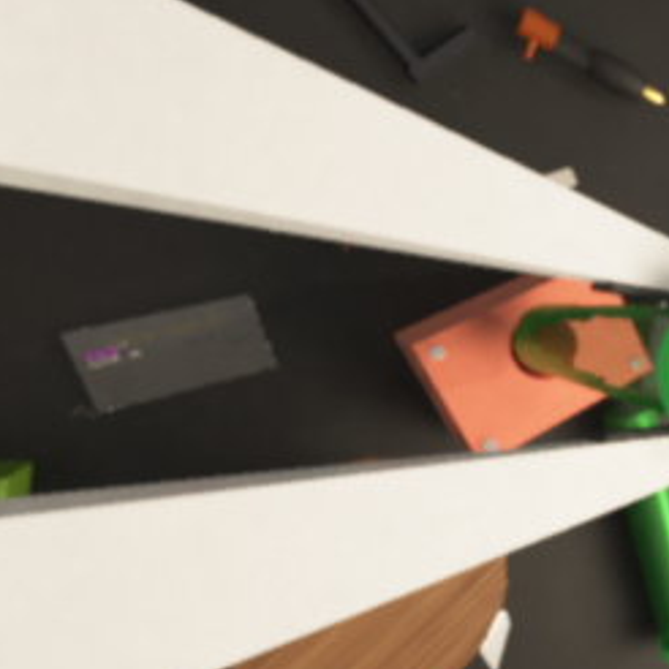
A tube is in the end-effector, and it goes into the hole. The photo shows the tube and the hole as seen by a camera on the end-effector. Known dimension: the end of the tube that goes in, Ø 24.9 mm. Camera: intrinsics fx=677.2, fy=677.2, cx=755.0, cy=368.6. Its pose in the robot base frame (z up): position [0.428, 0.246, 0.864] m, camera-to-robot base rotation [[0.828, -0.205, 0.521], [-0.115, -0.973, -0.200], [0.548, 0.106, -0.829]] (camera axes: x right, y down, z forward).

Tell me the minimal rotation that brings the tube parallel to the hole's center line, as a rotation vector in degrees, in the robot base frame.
[1, 1, 0]
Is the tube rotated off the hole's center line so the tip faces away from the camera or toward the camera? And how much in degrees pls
Away, 1°
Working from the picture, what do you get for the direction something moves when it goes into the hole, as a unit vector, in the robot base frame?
[0.00, 0.00, -1.00]
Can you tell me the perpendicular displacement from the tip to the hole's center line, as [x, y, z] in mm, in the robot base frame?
[1.2, -4.0, 0.0]
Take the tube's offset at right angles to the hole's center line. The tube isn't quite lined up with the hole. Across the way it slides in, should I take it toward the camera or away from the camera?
away
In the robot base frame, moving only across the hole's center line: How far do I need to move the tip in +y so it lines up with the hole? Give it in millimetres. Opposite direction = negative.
-4.0
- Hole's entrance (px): (544, 346)
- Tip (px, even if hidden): (548, 338)
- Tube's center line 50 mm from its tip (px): (596, 346)
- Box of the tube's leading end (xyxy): [516, 306, 579, 369]
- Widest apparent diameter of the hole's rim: 69 px
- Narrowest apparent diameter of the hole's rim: 67 px
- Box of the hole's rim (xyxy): [509, 312, 577, 379]
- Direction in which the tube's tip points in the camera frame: [-0.54, -0.09, 0.84]
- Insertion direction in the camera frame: [-0.55, -0.11, 0.83]
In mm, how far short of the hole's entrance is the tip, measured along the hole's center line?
Unclear from this far: about 0 to 24 mm. A closer look would settle it.
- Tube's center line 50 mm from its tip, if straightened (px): (599, 349)
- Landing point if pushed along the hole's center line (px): (539, 336)
